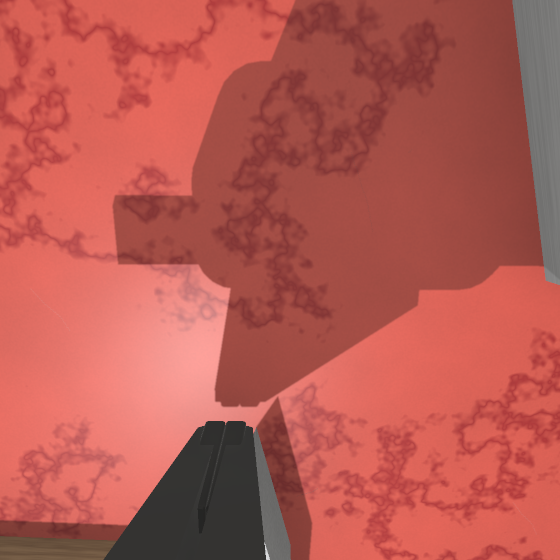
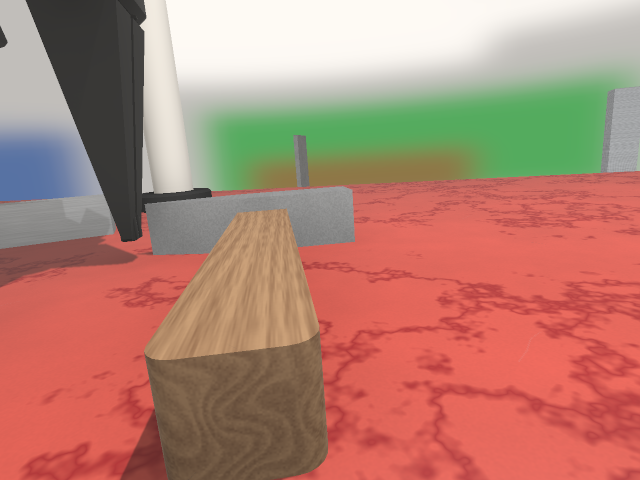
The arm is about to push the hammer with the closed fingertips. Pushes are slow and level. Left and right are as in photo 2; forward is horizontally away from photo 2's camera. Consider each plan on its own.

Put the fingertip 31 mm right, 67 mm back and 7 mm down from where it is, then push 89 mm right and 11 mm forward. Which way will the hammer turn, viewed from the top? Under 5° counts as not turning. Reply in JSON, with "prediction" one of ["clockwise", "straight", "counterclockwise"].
{"prediction": "counterclockwise"}

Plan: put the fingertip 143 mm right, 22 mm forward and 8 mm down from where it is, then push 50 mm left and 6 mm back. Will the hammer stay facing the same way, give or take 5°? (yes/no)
yes

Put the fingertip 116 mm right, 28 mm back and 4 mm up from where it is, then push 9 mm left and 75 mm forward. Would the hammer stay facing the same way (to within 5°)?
No.

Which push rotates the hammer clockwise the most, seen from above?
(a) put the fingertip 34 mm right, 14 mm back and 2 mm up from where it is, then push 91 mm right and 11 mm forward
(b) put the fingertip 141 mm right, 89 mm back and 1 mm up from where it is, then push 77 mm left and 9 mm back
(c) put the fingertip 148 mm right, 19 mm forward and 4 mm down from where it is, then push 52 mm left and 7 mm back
(b)

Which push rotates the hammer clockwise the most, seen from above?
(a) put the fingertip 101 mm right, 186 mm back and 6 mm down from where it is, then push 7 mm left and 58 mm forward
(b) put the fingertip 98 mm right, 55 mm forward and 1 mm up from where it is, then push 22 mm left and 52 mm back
(b)

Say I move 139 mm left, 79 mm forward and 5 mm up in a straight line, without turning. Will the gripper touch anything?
Yes

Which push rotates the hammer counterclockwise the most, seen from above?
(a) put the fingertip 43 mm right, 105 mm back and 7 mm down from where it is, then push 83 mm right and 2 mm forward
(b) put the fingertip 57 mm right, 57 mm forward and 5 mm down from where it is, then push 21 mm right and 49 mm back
(a)

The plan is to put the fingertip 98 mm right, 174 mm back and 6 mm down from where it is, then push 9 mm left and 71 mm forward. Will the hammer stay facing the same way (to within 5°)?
Yes.

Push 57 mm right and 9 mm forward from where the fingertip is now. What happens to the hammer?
It slides, and turns clockwise by about 10° (seen from above).

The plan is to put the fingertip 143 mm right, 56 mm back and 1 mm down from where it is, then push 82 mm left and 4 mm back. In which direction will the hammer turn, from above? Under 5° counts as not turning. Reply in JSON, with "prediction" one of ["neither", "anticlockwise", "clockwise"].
{"prediction": "clockwise"}

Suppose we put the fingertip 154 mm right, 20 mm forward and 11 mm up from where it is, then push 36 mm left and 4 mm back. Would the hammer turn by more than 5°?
No
